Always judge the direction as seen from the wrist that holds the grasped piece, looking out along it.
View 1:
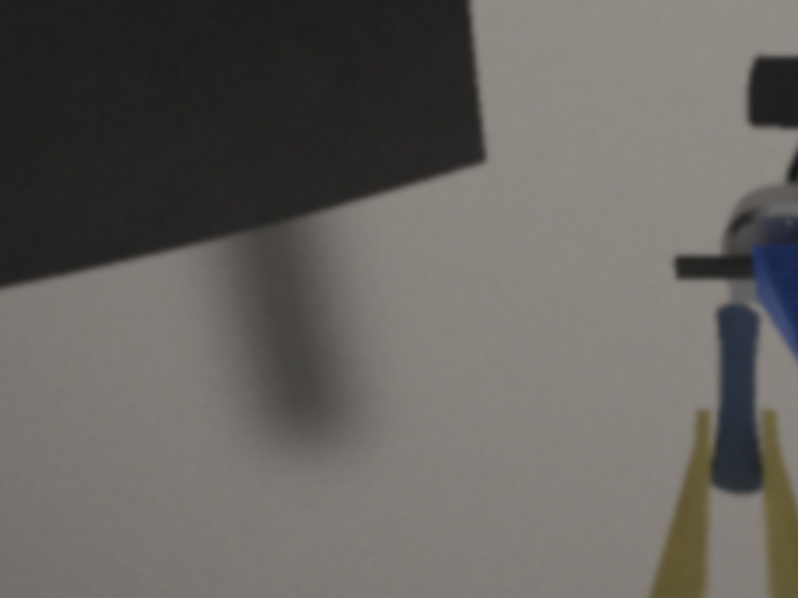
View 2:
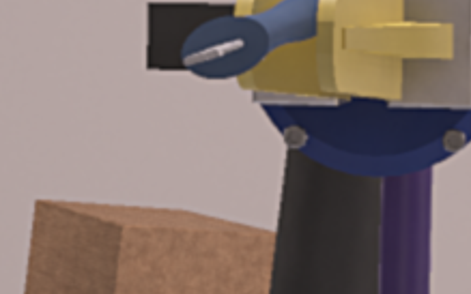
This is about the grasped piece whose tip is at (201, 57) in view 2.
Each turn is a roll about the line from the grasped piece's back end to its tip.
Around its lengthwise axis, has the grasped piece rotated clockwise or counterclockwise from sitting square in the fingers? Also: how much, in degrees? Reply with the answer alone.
18 deg clockwise
